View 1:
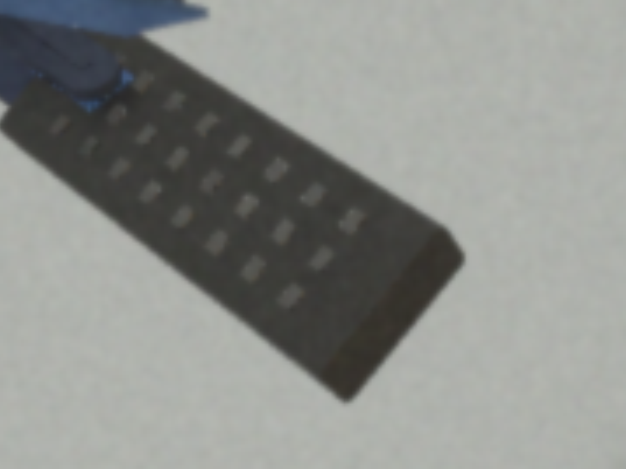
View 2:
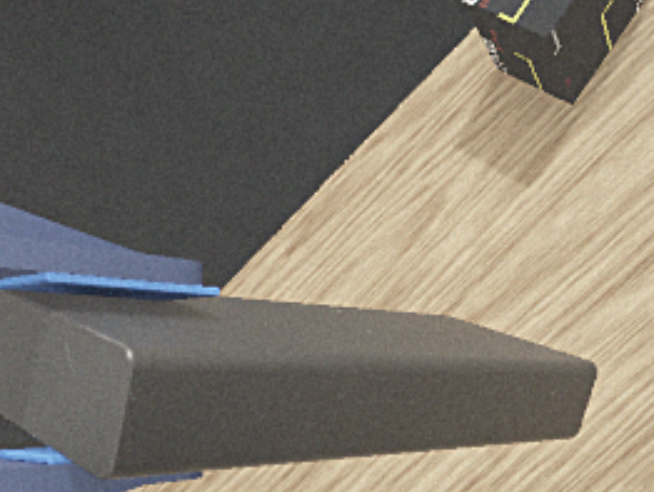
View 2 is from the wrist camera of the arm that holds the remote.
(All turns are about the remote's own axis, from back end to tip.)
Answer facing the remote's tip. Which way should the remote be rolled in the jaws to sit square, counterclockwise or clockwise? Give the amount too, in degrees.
clockwise, 18°
